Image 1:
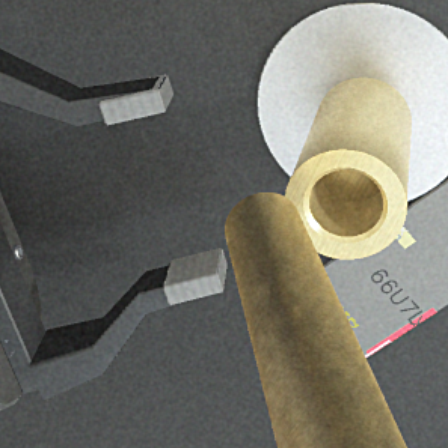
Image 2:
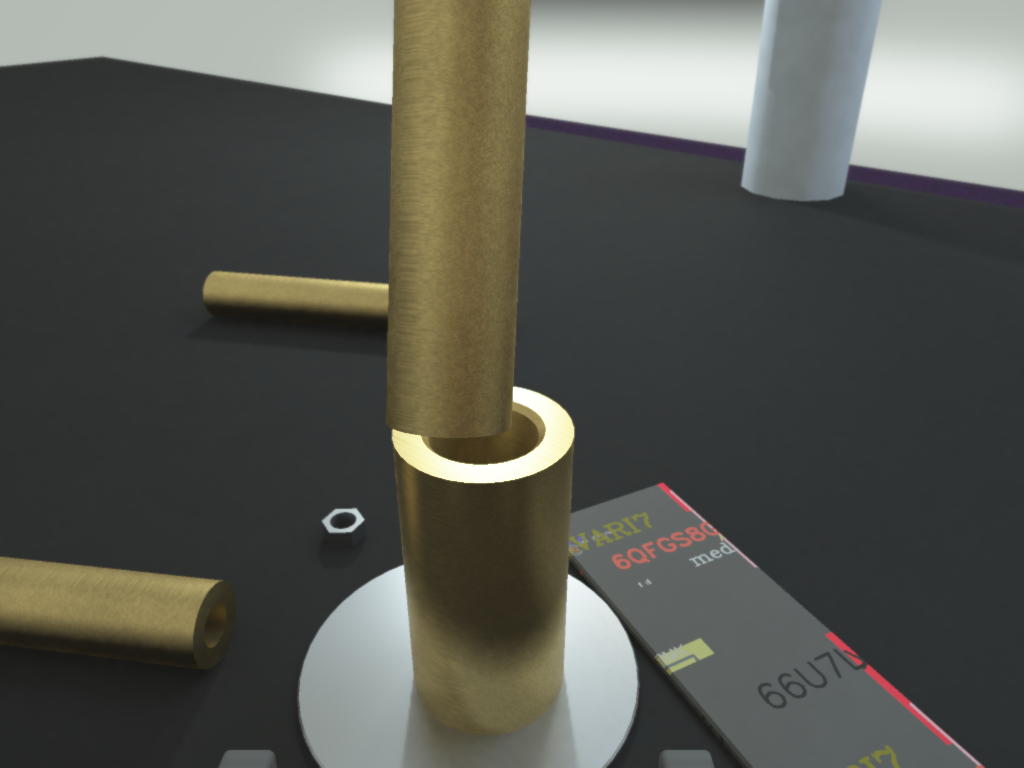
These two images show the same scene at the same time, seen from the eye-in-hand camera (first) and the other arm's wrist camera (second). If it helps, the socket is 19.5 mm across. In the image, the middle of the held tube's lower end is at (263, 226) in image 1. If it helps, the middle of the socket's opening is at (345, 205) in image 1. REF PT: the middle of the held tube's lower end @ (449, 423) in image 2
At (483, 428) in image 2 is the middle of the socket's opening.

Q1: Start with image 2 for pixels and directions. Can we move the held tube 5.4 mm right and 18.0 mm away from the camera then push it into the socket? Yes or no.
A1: No. Swing the held tube's rear end 4 degrees left and 20 degrees toward the camera, pivoting on its tip. Then make that move, and guide it straight in.
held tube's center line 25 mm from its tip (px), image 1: (280, 277)
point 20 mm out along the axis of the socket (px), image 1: (337, 244)
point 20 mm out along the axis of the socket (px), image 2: (480, 324)
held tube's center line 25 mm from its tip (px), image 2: (454, 250)
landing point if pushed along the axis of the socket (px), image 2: (452, 492)
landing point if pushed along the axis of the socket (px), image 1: (272, 203)
